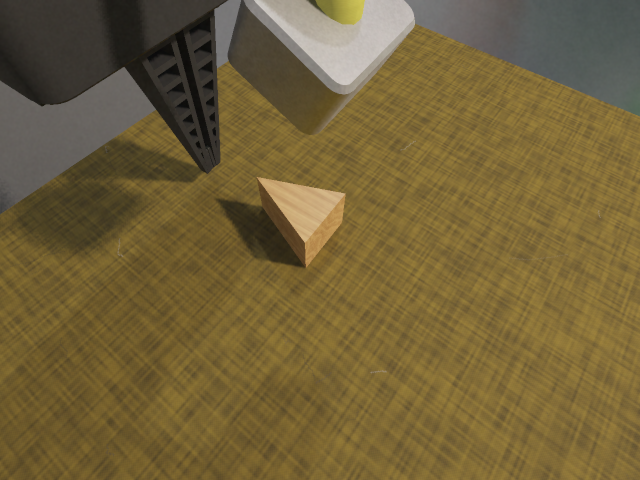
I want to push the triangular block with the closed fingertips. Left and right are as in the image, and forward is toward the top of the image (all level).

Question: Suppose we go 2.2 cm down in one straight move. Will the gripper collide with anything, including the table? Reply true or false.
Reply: true
